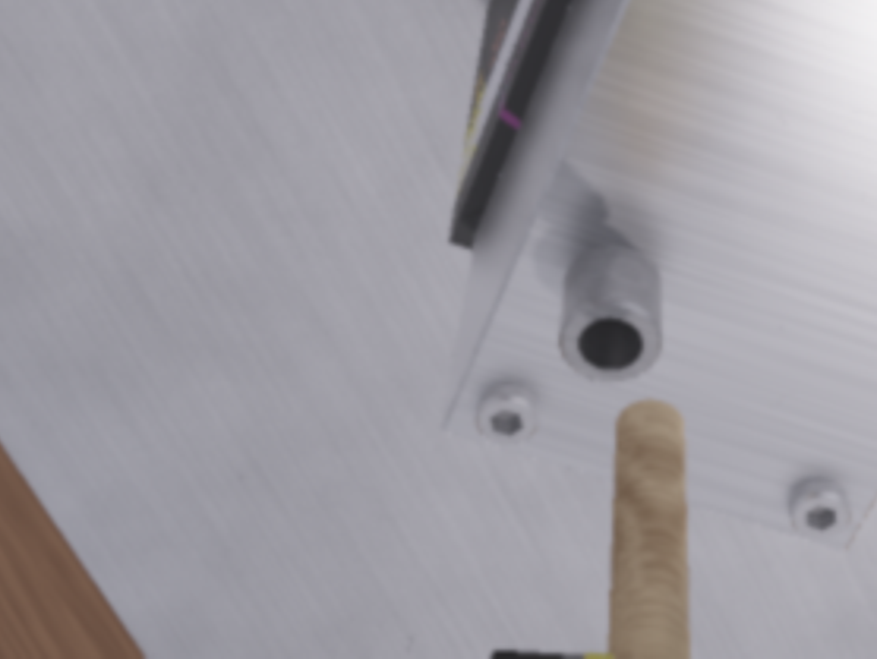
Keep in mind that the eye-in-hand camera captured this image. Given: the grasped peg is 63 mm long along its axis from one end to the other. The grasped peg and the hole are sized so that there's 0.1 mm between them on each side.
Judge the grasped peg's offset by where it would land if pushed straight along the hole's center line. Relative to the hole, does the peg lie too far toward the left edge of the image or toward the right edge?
It lies too far toward the right edge.
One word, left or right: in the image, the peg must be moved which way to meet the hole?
left
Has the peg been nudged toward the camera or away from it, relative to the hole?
Toward it
